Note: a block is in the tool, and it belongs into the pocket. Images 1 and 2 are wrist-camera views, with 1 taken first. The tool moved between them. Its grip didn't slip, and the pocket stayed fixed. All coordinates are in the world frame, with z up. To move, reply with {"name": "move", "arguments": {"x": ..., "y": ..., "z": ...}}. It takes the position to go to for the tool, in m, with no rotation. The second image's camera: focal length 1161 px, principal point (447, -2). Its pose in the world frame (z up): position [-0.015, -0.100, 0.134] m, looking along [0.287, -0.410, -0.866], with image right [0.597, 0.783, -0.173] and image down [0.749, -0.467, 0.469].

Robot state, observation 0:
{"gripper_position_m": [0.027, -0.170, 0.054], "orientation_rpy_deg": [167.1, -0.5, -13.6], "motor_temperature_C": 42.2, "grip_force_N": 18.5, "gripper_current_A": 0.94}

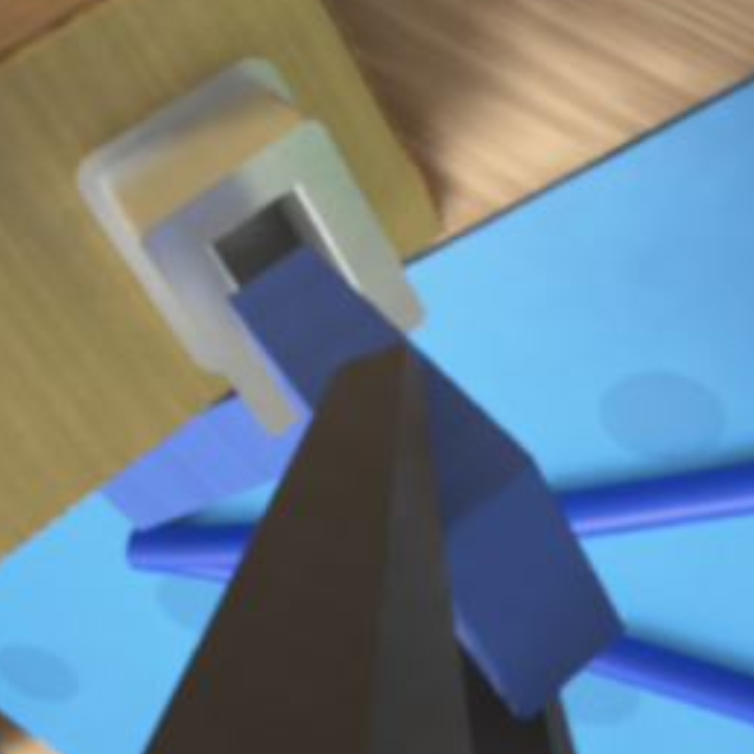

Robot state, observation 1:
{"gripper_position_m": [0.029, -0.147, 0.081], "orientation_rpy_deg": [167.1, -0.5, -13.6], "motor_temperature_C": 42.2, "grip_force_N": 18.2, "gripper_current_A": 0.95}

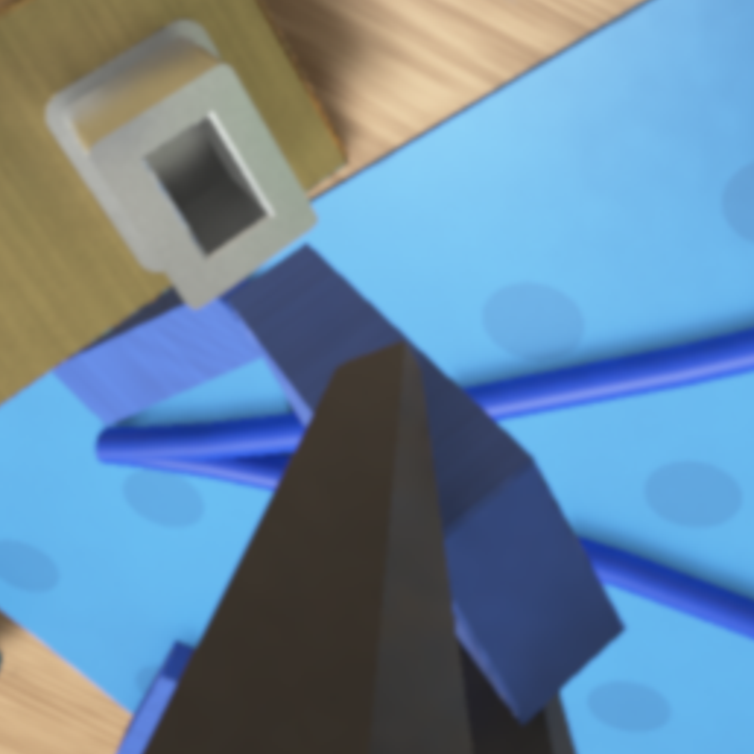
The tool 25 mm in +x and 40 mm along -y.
{"name": "move", "arguments": {"x": 0.054, "y": -0.187, "z": 0.081}}
